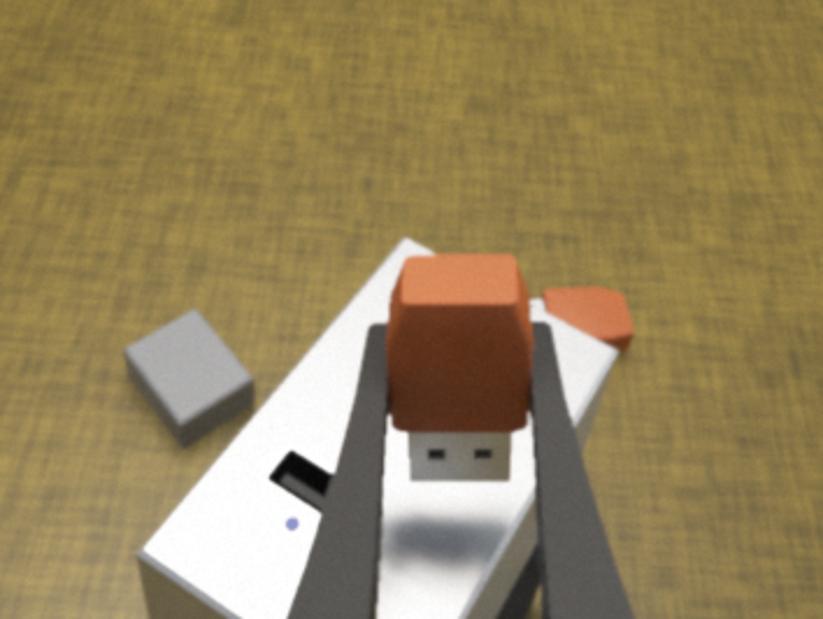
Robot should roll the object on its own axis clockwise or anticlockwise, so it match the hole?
clockwise
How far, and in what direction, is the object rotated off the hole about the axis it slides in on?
30.1 degrees counterclockwise
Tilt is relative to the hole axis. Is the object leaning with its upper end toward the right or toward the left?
Its upper end is leaning toward the left.
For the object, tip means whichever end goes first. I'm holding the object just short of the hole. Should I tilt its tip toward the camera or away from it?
Away from the camera.
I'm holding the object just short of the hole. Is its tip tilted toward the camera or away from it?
Toward the camera.
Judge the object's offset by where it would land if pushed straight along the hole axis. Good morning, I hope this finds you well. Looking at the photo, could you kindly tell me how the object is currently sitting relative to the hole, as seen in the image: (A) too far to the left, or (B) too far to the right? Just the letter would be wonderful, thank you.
B
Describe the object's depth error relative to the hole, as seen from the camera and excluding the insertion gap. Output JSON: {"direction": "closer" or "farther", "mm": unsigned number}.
{"direction": "closer", "mm": 0.6}
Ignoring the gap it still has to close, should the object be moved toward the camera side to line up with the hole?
No
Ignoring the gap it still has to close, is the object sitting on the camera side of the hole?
Yes
